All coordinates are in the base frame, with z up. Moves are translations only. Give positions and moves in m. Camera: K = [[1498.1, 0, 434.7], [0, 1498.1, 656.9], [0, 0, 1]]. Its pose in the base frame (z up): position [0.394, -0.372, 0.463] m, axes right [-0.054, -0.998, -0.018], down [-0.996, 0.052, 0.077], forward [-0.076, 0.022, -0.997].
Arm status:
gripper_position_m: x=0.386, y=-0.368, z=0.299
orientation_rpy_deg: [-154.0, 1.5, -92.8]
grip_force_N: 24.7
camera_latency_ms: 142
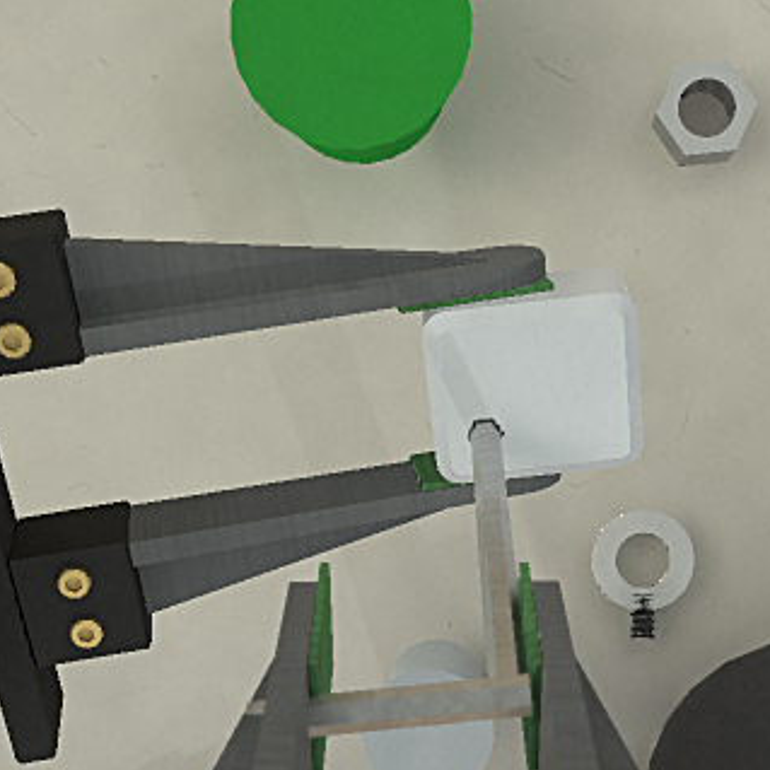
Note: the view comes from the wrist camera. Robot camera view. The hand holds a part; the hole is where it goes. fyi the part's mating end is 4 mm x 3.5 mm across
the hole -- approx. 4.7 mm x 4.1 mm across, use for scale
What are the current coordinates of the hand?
x=0.386, y=-0.368, z=0.299

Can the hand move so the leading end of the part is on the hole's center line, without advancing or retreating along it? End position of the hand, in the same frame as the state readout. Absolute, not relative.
x=0.386, y=-0.368, z=0.299
